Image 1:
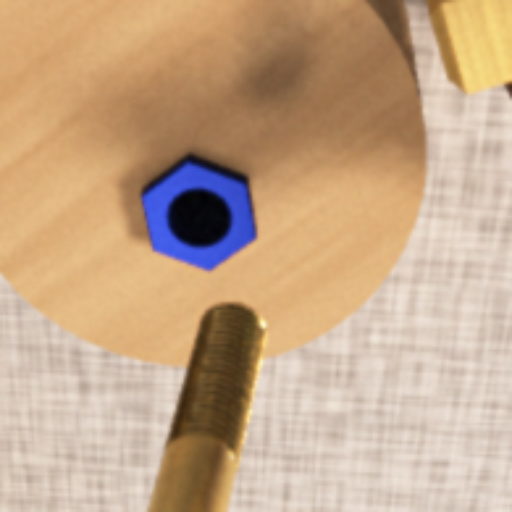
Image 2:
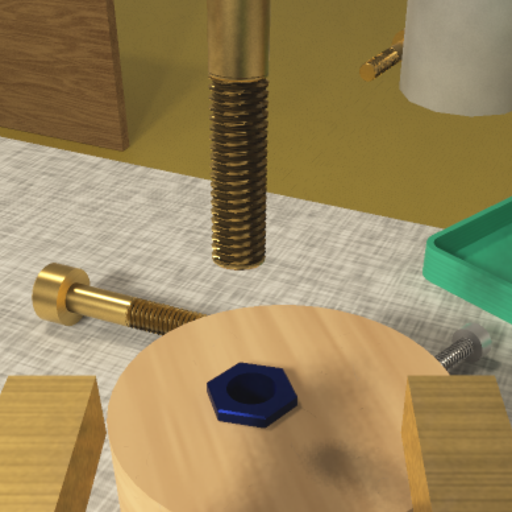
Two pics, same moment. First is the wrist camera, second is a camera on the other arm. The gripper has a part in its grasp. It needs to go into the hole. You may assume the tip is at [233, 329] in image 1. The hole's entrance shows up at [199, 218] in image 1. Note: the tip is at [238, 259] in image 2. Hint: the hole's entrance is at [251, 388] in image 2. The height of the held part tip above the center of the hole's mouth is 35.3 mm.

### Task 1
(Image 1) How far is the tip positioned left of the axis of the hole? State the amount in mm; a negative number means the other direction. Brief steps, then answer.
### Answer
Tip at [233, 329], hole at [199, 218]
Gap along the axis ≈ 35.3 mm
Pushed straight in, it lands at [241, 215]
Its miss has a component of 41.9 px right
Scale that way ≈ 6.16 px/mm
Offset = 41.9 / 6.16 = 6.8 mm
Final answer: -6.8
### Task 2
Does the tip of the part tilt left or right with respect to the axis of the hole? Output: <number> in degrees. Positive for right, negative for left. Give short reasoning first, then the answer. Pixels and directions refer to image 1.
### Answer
Tip at [233, 329]
30 mm back along its center line: [201, 455]
If it were straight, that would be at [224, 452]
The difference has a component of 22.4 px left
At about 7.81 px/mm, that's 22.4 / 7.81 = 2.9 mm
Its rear end leans asin(2.9 / 30) = 6° that way, so its tip points right
Final answer: 6
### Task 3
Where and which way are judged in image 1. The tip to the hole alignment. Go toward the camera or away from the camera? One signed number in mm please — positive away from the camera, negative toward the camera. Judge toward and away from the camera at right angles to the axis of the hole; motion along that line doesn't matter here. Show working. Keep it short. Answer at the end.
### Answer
Image 1: tip at [233, 329], hole at [199, 218]
Image 2: tip at [238, 259], hole at [251, 388]
Let g be the gap along the axis, d the offset away from image 1's camera, and s the offset to the right in image 1
s ≈ 6.8 mm
In image 1 it looks 14.8 mm out along the axis: 0.46 g + 0.89 d - 0.03 s = 14.8
In image 2 it looks 23.2 mm out along the axis: 0.78 g + 0.3 d - 0.55 s = 23.2
Solving: g = 35.0 mm, d = -1.2 mm
Final answer: 1.2
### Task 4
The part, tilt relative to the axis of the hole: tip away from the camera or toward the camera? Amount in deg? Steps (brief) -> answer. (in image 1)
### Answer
If it were straight, the part would be seen about 32° from end-on
It's seen about 34° from end-on
Its rear end leans 34 - 32 = 2° away from the camera, so its tip points toward the camera
Final answer: 2° toward
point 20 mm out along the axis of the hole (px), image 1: [191, 279]
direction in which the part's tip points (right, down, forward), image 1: [0.10, -0.65, 0.75]
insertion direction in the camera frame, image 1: [0.00, -0.64, 0.77]
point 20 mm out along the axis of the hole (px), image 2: [250, 310]
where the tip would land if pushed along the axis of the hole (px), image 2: [242, 408]
